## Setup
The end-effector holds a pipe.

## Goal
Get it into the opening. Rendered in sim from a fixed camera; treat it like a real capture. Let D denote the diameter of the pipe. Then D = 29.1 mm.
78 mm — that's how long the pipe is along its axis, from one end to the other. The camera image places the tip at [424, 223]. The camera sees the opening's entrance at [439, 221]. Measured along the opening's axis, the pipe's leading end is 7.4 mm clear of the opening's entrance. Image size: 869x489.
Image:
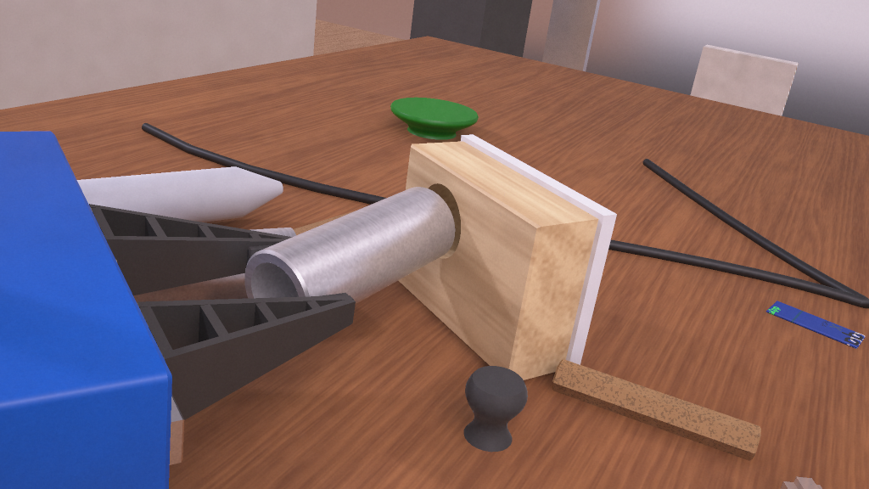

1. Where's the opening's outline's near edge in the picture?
[460, 218]
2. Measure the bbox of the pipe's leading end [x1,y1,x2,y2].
[394, 186, 455, 258]
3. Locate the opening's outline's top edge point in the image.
[435, 183]
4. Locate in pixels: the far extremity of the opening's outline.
[420, 223]
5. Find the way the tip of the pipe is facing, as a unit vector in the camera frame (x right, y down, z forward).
[0.58, -0.30, 0.76]
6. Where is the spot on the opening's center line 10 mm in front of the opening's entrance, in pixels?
[418, 223]
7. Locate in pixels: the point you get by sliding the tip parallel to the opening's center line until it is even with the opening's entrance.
[440, 221]
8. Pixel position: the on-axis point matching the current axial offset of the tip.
[423, 223]
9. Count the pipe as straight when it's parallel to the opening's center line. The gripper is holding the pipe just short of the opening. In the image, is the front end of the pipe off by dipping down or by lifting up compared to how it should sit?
up
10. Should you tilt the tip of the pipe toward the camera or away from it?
toward
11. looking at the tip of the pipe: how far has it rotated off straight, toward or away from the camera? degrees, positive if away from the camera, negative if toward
+19.8°
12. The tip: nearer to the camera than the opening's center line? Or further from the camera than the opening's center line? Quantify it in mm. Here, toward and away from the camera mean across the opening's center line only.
0.1 mm nearer
